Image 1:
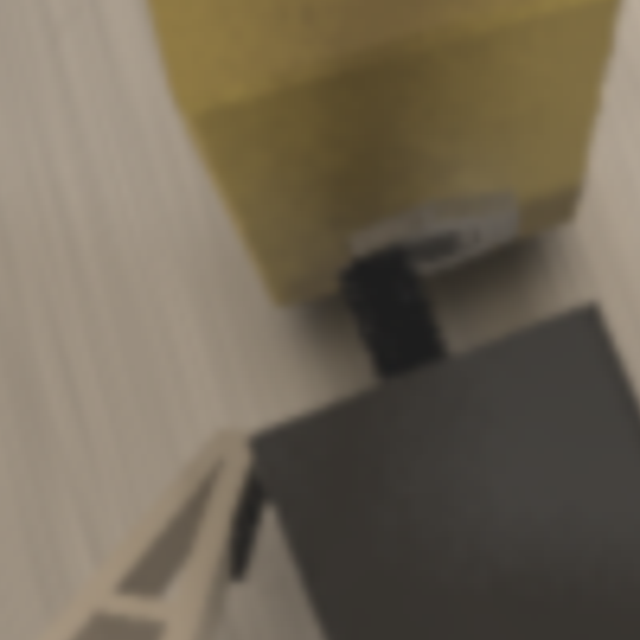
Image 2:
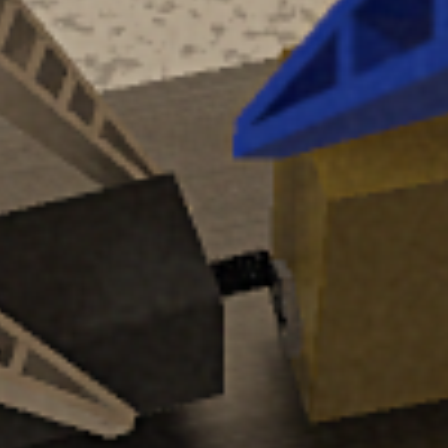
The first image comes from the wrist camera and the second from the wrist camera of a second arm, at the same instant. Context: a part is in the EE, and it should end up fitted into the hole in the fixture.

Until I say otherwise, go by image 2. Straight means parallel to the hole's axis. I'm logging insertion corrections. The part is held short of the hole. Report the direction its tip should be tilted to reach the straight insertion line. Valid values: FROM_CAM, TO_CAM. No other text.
TO_CAM
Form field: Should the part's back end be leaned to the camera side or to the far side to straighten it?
The back end should be leaned 3.0° to the far side.
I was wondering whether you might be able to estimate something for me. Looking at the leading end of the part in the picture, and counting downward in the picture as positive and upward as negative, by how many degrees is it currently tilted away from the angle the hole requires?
-4.0°
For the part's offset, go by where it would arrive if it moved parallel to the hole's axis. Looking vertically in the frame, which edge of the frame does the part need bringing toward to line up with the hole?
The bottom edge
